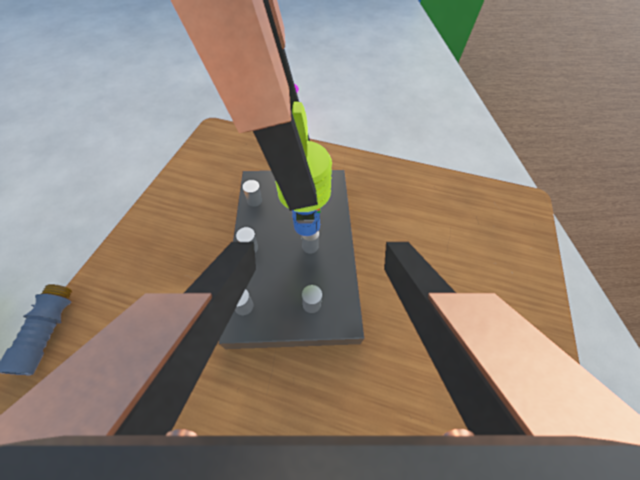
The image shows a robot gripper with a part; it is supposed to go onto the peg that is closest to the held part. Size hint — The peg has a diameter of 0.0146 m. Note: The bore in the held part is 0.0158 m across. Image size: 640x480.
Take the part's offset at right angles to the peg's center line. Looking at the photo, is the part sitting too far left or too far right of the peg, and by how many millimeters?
Too far left, 2.5 mm
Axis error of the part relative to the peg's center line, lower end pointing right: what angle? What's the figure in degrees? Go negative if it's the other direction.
+2
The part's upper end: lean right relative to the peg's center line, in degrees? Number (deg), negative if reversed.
-2
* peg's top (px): (310, 233)
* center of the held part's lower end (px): (307, 225)
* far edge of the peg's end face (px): (310, 226)
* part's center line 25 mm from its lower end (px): (305, 205)
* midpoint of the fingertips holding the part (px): (301, 174)
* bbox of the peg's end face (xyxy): [301, 226, 318, 240]
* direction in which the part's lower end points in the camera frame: [0.01, 0.52, 0.85]
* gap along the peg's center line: 11.4 mm
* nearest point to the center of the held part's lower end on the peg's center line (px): (310, 225)
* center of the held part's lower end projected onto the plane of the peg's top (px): (307, 233)
